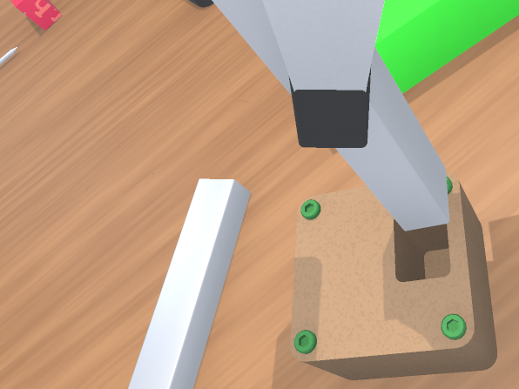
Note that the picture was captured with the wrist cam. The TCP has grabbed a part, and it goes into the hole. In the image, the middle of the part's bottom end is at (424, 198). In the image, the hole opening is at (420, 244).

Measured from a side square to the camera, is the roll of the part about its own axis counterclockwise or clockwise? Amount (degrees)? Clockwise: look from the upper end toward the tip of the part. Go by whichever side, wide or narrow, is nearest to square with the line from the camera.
27.4° clockwise

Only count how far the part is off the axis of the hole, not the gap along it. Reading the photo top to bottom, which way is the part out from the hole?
Toward the top

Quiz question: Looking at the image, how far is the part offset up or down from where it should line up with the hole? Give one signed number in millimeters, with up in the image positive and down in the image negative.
+11 mm

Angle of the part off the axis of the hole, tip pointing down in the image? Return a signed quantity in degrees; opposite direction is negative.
+4.0

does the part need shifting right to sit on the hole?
no

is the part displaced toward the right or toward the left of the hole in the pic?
toward the right

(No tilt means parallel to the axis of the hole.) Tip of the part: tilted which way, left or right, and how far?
2.9° to the right

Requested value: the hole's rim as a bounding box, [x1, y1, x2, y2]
[393, 206, 451, 283]

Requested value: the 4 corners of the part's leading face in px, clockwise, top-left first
(401, 175), (445, 165), (449, 223), (403, 231)

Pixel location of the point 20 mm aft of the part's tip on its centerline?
(400, 163)

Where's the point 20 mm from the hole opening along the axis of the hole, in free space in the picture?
(400, 218)

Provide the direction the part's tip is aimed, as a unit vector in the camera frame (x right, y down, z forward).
[0.40, 0.50, 0.76]

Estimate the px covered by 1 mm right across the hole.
3.3

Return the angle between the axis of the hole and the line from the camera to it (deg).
25.9

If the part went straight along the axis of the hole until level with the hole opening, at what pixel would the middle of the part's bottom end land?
(432, 209)

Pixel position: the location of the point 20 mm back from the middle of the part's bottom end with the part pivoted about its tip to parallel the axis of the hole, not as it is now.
(404, 167)
